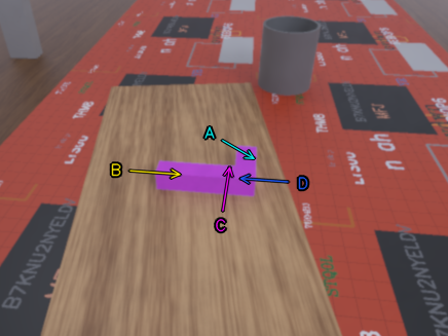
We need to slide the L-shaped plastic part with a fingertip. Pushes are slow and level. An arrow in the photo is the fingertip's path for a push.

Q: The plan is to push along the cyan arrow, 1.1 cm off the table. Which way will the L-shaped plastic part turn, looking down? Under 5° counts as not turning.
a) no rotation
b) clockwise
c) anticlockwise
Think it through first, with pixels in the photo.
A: The push goes from (222, 140) to (253, 158).
In the photo, it goes mostly right.
The center of mass is at (217, 174).
The push's line passes above the center of mass.
Pushing right, above the center of mass, turns it clockwise.
Answer: b
